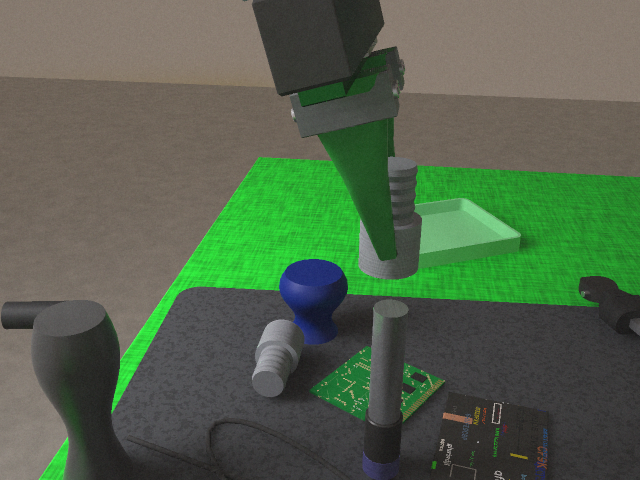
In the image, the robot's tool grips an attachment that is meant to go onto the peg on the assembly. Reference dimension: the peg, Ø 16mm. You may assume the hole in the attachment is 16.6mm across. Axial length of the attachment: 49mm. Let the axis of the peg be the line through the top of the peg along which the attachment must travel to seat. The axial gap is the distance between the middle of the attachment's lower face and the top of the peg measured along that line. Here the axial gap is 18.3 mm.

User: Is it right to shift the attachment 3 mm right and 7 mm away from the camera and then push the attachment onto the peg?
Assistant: No. That move goes the wrong way. Shift the attachment 3 mm right and 7 mm toward the camera. Then guide it straight on.
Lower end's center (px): [388, 266]
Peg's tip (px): [391, 308]
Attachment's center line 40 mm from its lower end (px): [393, 184]
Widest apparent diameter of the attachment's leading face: 60 px
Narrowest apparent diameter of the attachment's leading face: 26 px
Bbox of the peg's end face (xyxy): [373, 299, 408, 317]
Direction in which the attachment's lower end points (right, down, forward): [-0.01, 0.91, 0.41]
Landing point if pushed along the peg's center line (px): [386, 300]
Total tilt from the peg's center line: 1.6°
